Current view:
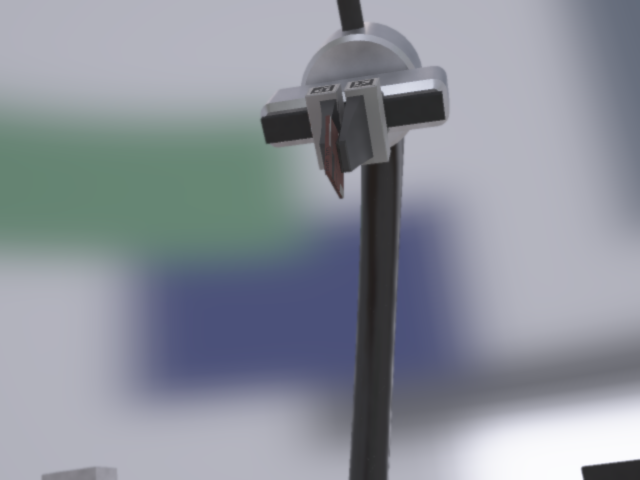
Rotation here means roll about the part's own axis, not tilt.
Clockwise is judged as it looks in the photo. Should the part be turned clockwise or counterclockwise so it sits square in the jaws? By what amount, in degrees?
Clockwise, 4°

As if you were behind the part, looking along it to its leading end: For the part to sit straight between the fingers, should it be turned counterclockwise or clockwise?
Counterclockwise

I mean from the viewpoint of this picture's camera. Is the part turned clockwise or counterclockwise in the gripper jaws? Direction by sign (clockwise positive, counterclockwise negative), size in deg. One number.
-4
